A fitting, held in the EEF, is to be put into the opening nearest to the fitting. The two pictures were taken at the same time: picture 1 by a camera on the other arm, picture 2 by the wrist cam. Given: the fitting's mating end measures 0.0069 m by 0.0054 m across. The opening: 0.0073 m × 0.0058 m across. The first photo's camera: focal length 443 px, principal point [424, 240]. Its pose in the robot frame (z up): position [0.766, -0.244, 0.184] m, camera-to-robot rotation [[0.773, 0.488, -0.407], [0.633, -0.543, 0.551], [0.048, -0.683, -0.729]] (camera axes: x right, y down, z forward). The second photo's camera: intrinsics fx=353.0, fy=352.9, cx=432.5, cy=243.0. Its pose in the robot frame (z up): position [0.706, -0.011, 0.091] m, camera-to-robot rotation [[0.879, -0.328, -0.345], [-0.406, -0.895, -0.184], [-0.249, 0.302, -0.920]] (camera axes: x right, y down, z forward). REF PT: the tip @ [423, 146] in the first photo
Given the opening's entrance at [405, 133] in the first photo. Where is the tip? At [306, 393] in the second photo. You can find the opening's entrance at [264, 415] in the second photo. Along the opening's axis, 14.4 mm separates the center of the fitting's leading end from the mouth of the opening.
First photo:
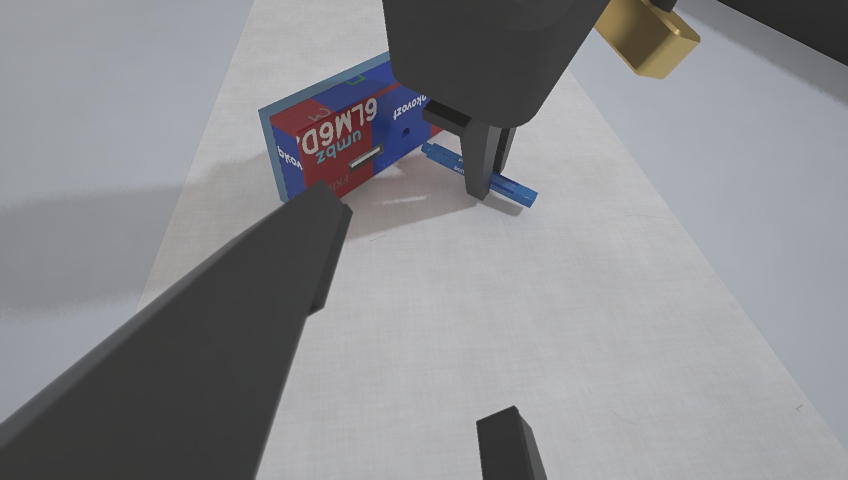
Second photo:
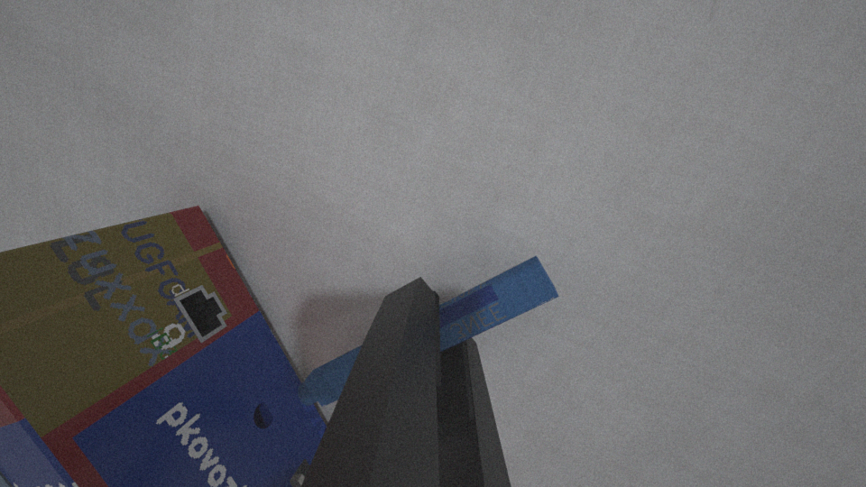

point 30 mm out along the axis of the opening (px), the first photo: [442, 152]
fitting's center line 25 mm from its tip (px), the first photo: [457, 163]
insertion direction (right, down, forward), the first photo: [-0.77, -0.49, 0.41]
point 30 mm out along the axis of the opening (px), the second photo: [342, 397]
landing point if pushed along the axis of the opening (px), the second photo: [271, 402]
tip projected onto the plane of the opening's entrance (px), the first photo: [406, 137]

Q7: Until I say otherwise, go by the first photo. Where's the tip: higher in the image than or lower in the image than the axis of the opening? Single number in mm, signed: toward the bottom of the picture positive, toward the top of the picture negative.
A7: 2

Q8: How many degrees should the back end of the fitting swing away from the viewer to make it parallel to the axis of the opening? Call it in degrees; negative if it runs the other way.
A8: -10

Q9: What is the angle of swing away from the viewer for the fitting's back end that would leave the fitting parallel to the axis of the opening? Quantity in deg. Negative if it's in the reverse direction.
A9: -10

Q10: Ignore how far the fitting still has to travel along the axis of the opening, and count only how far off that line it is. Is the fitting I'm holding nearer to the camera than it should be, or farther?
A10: It's farther than it should be.

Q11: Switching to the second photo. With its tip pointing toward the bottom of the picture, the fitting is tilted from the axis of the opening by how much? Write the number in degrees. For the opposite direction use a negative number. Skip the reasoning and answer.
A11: 10

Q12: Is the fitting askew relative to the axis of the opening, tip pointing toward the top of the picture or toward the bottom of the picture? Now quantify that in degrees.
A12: down, 10°
